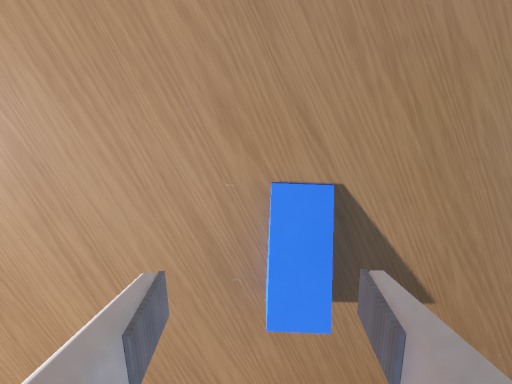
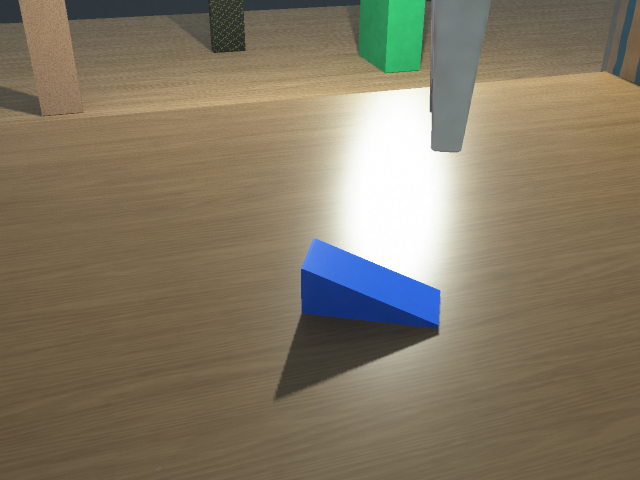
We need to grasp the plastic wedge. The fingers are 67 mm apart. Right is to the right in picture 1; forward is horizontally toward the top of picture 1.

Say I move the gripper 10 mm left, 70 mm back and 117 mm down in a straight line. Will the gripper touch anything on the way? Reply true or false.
true
